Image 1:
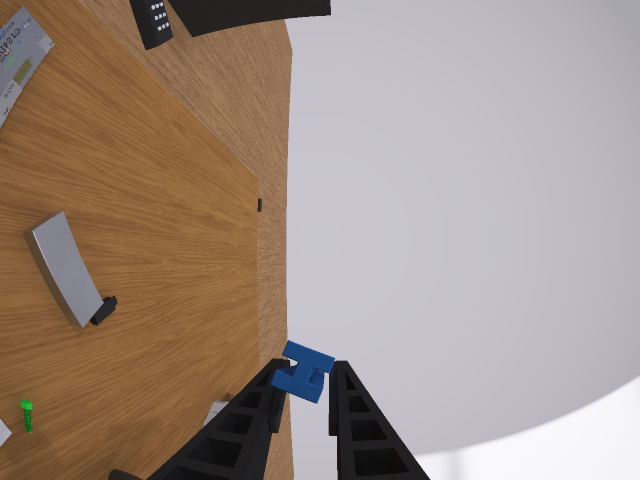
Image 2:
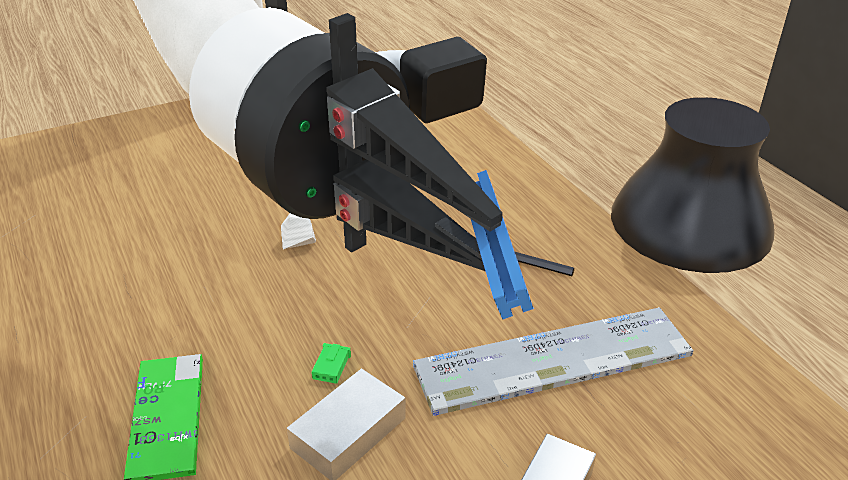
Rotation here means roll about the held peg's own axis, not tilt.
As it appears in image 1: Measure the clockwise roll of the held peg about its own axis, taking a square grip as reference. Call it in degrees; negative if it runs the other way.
20
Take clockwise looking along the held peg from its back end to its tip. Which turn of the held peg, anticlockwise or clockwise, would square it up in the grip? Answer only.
Anticlockwise
